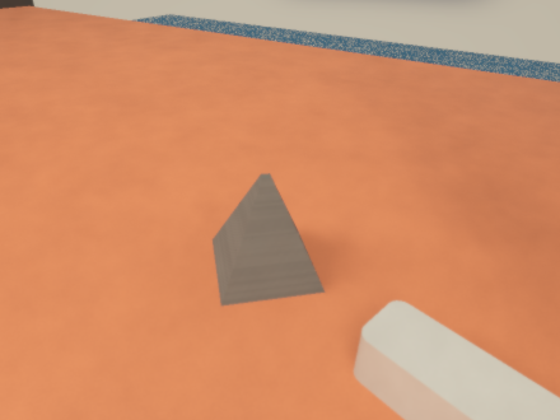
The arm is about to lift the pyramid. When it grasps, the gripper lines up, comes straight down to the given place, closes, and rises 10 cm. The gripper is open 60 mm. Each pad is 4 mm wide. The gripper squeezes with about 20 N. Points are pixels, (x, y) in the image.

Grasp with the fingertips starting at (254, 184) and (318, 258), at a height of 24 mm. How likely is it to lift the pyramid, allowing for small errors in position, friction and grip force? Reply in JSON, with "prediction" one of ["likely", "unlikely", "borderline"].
{"prediction": "borderline"}
